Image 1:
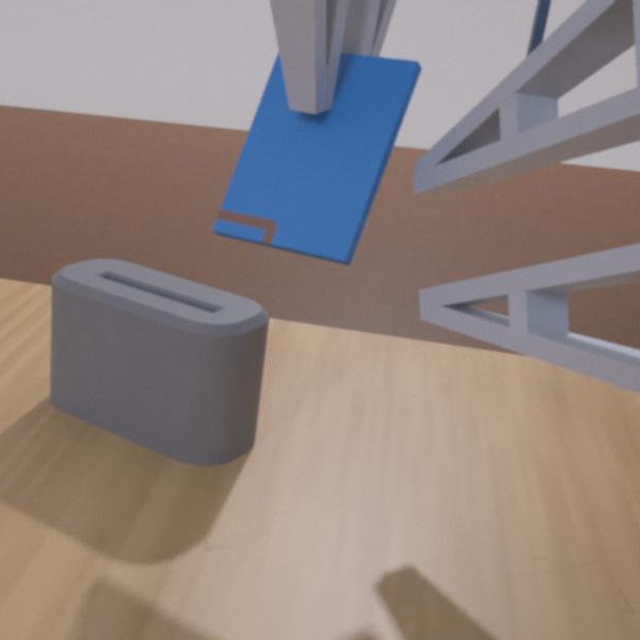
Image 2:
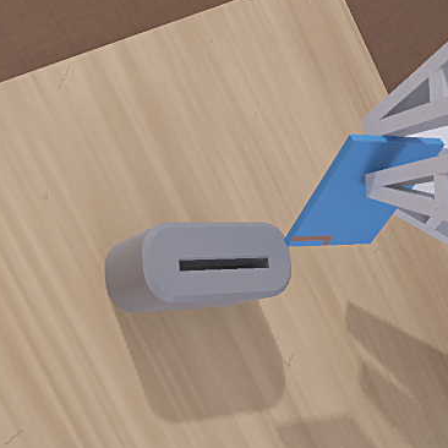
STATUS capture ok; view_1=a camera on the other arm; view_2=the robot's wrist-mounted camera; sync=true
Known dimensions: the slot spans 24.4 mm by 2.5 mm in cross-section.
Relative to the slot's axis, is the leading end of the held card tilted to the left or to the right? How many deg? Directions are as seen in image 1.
left, 15°
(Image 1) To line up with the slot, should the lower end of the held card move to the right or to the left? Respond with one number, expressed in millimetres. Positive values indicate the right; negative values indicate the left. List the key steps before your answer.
Leading end at (278, 248), slot at (157, 291)
Gap along the axis ≈ 11.9 mm
Pushed straight in, it lands at (269, 320)
Its miss has a component of 114.2 px to the right
Scale that way ≈ 6.08 px/mm
Offset = 114.2 / 6.08 = 18.8 mm
So: -18.8
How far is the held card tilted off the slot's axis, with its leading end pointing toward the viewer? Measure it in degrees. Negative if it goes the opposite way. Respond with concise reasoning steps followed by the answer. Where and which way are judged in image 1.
If it were straight, the held card would be seen about 74° from end-on
It's seen about 102° from end-on
Its tail end leans 102 - 74 = 28° away from the viewer, so its leading end points toward the viewer
So: +28
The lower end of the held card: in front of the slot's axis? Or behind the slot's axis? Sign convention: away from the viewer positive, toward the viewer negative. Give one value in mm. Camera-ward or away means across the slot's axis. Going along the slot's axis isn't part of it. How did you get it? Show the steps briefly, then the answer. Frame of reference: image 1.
Image 1: leading end at (278, 248), slot at (157, 291)
Image 2: leading end at (327, 242), slot at (226, 263)
Let g be the gap along the axis, d the offset away from image 1's camera, and s the offset to the right in image 1
s ≈ 18.8 mm
In image 1 it looks 7.9 mm out along the axis: 0.95 g + 0.32 d - 0.02 s = 7.9
In image 2 it looks 2.2 mm across the axis (down is positive): -0.93 d - 0.36 s = 2.2
Solving: g = 12.0 mm, d = -9.6 mm
So: -9.6
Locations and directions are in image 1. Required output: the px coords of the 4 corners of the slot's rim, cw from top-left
(98, 275), (108, 272), (220, 308), (211, 311)
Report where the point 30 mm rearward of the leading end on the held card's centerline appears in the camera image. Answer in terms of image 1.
(344, 68)
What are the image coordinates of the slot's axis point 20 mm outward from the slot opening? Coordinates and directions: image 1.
(165, 172)
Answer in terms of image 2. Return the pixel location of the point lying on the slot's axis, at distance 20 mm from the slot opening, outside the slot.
(274, 249)
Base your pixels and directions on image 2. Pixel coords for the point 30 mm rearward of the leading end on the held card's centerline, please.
(394, 146)
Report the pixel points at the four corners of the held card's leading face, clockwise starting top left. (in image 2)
(283, 240), (366, 237), (370, 244), (286, 247)
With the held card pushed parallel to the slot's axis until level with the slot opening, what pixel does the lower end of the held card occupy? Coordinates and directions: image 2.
(297, 251)
